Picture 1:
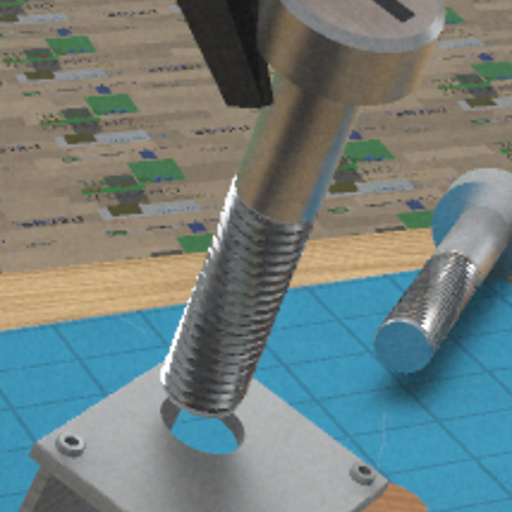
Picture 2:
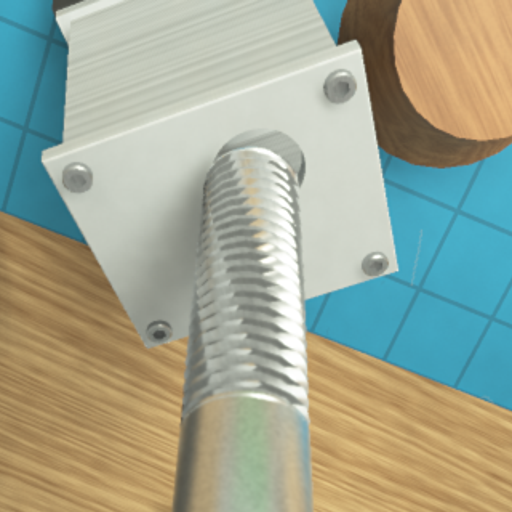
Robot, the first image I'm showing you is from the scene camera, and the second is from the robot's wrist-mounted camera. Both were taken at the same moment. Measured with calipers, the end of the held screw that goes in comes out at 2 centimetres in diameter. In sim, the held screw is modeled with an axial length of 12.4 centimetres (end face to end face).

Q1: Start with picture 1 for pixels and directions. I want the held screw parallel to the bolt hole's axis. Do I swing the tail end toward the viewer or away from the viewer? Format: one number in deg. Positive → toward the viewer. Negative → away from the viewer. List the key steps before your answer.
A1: Tip at (201, 388)
50 mm back along its center line: (260, 236)
If it were straight, that would be at (283, 226)
The difference has a component of 17.4 px toward the viewer
At about 2.46 px/mm, that's 17.4 / 2.46 = 7.1 mm
Its tail end leans asin(7.1 / 50) = 8° that way, so its tip points away from the viewer
Answer: -8
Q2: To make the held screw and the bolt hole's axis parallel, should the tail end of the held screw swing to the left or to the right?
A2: right
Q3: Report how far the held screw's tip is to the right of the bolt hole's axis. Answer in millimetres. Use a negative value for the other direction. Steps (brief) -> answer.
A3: Tip at (201, 388), bolt hole at (203, 422)
Gap along the axis ≈ 9.5 mm
Pushed straight in, it lands at (187, 417)
Its miss has a component of 16.7 px to the left
Scale that way ≈ 4.35 px/mm
Offset = 16.7 / 4.35 = 3.8 mm
Answer: -3.8
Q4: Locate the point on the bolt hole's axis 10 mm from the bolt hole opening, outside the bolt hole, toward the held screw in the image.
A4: (218, 392)
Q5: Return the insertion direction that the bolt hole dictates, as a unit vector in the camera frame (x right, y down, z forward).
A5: [-0.47, 0.71, 0.52]
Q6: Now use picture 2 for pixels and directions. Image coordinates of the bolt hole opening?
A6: (258, 173)
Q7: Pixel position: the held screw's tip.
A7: (251, 187)
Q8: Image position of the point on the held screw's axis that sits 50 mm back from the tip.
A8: (246, 366)
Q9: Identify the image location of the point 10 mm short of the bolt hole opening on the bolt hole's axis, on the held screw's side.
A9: (265, 199)
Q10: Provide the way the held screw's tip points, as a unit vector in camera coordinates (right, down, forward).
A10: [0.03, -0.75, 0.66]
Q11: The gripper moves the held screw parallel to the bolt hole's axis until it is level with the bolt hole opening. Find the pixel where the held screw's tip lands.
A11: (245, 163)
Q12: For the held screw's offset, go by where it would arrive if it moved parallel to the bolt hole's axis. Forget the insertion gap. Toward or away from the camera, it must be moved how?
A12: Away from the camera
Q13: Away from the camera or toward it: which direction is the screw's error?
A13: Toward the camera.
